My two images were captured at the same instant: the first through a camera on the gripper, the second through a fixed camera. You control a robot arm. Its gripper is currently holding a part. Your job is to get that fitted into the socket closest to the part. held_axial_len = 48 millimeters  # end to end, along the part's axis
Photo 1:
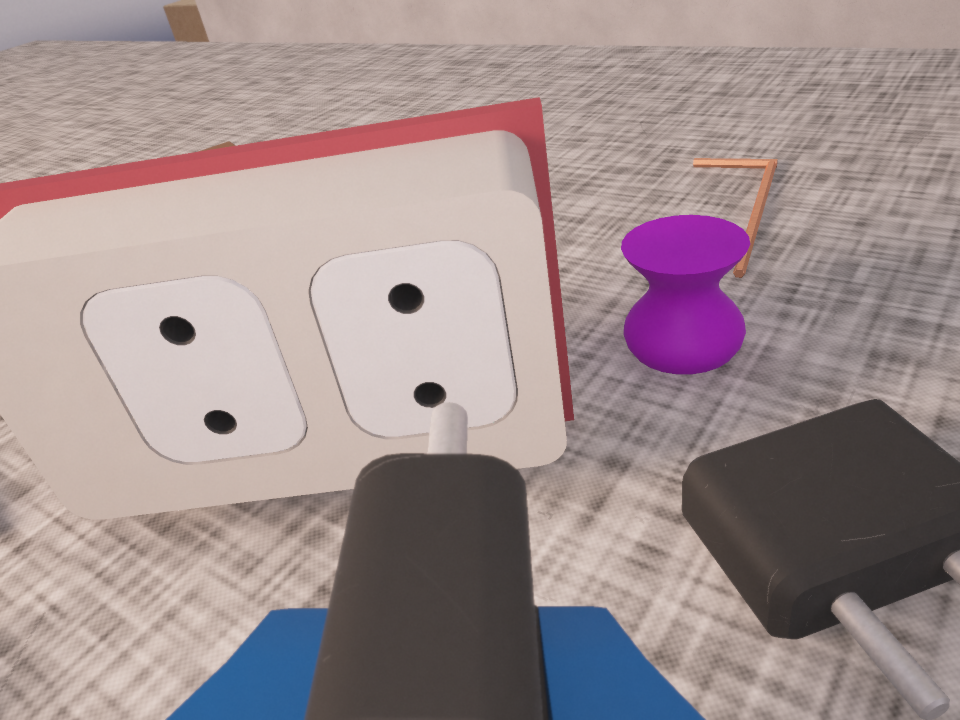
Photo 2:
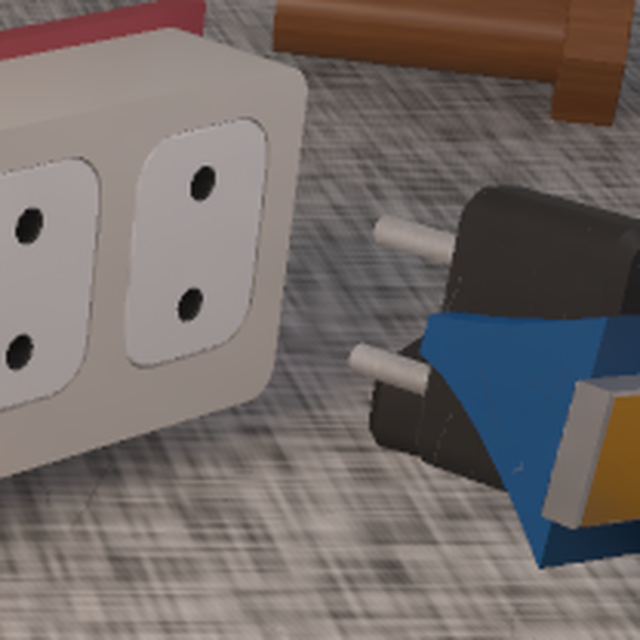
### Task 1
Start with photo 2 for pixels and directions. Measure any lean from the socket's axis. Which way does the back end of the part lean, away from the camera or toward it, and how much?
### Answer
Toward the camera, 2.0 degrees.
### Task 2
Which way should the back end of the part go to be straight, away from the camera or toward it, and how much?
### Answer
Away from the camera, 2.0 degrees.
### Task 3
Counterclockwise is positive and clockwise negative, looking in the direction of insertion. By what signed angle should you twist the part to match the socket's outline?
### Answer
+9.3°
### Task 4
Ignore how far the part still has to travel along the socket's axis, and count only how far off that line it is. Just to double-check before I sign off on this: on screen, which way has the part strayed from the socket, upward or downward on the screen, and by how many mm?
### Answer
Upward, 2 mm
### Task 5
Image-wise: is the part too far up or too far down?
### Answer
Too far up
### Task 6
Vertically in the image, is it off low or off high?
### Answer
High
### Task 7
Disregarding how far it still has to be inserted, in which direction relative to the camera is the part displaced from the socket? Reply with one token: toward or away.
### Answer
away
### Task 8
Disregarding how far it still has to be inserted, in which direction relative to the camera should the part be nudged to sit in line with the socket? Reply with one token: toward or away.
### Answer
toward
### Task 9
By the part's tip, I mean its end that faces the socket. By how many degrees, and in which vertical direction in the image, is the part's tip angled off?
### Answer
2.7° down
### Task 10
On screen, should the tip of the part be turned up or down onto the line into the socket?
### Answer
up
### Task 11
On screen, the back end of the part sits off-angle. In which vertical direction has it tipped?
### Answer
Up
